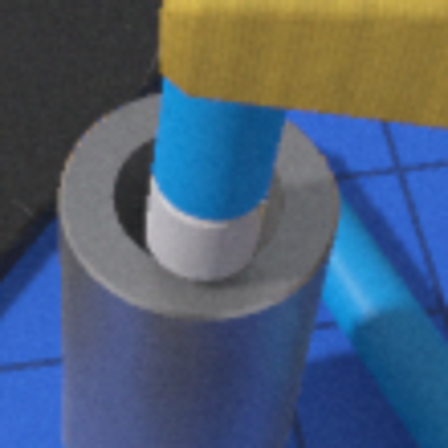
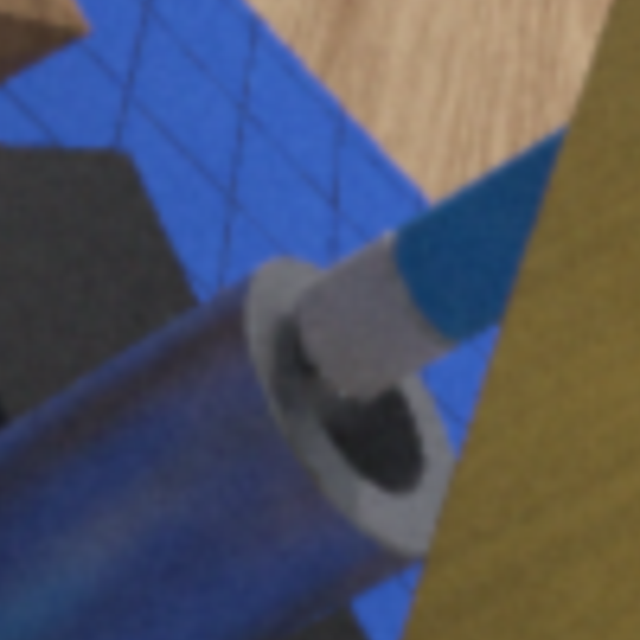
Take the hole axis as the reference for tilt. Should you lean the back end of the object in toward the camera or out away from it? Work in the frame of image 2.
away
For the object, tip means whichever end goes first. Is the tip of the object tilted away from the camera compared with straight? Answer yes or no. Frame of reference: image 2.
yes
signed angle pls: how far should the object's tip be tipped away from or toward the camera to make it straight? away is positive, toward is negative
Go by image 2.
-2°
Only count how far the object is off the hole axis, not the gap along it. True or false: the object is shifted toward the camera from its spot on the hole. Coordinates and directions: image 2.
True
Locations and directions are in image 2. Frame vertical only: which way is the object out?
Toward the top
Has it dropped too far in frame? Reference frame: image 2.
No
